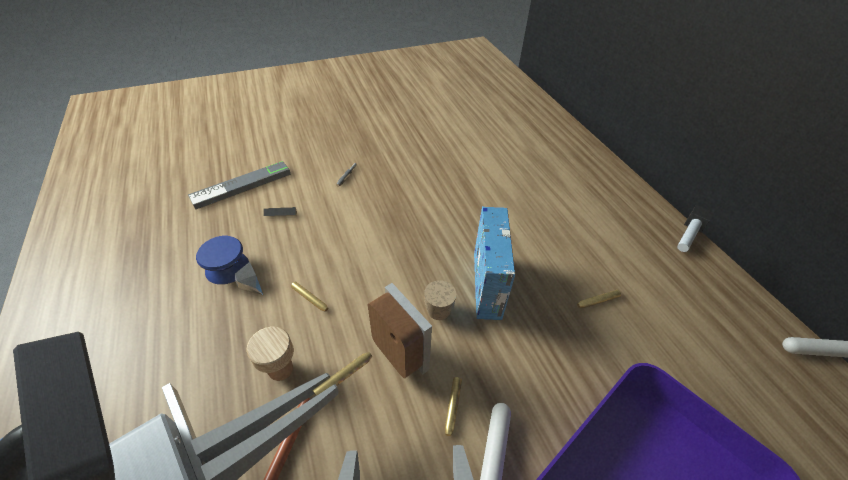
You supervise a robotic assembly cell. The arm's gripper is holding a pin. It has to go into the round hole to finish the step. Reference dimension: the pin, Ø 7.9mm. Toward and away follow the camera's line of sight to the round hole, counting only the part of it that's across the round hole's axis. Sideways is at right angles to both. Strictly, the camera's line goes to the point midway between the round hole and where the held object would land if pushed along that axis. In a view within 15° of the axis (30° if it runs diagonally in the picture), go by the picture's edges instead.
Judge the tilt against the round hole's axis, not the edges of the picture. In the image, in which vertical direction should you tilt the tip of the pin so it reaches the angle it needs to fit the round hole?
Down

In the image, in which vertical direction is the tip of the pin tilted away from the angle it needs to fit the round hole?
Up

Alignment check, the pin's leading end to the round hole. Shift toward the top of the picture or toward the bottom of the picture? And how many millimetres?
up, 1 mm

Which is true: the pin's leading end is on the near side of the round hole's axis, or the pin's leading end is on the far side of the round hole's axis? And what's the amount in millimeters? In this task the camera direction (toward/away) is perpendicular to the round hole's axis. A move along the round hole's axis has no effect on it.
Hard to tell from this view: probably between 7 mm to the near side and 6 mm to the far side. I'd look again from closer, or from another side.
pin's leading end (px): (370, 354)
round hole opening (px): (393, 337)
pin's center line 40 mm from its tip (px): (326, 387)
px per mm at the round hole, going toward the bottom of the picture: 1.3
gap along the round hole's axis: 22 mm
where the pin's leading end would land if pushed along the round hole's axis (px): (393, 338)
